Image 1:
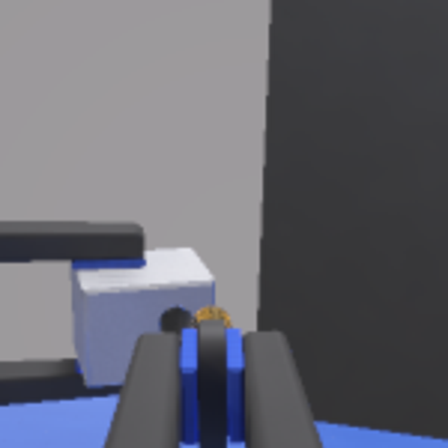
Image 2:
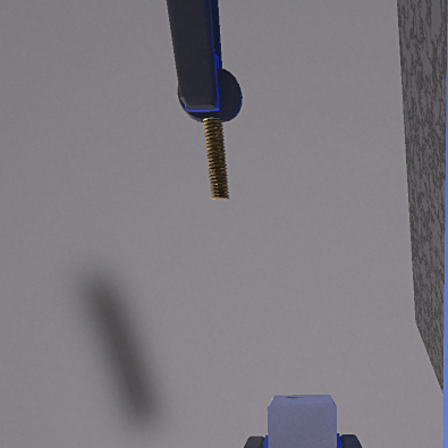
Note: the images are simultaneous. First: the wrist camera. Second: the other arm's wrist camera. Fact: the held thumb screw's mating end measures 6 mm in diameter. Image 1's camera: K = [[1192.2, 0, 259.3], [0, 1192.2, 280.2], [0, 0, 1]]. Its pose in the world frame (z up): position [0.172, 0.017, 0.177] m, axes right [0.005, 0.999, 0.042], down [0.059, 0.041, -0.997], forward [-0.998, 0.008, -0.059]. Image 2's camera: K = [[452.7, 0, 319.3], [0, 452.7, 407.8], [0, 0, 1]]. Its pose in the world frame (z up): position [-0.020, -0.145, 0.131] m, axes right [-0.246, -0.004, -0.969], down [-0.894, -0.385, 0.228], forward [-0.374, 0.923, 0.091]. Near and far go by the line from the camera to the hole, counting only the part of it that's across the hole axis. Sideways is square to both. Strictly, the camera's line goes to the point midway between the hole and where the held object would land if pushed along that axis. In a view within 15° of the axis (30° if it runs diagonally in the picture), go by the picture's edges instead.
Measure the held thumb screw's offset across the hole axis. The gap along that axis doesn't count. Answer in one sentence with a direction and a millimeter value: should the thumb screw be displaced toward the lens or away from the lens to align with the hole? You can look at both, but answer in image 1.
It should be displaced 23 mm away from the lens.
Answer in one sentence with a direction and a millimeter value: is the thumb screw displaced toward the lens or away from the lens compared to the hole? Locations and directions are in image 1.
It is displaced 23 mm toward the lens.
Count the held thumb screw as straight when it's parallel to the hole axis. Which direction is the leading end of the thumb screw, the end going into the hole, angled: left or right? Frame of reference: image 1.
right
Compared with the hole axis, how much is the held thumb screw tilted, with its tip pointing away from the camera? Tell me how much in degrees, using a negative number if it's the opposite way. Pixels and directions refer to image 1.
+7
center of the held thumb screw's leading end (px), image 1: [211, 324]
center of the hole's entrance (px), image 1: [176, 322]
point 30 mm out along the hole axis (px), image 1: [206, 376]
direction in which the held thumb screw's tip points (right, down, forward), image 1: [-0.04, -0.27, 0.96]
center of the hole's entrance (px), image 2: [295, 397]
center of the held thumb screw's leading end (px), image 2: [220, 199]
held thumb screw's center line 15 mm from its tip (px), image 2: [215, 145]
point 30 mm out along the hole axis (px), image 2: [294, 309]
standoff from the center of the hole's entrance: 63 mm
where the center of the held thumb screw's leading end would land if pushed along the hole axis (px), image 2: [228, 400]
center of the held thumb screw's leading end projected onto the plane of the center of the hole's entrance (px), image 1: [143, 220]
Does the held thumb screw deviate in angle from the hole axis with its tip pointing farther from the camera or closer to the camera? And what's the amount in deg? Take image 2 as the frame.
12° farther
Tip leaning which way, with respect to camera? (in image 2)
Away from the camera.
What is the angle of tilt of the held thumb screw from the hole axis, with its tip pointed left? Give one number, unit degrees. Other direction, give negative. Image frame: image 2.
-3
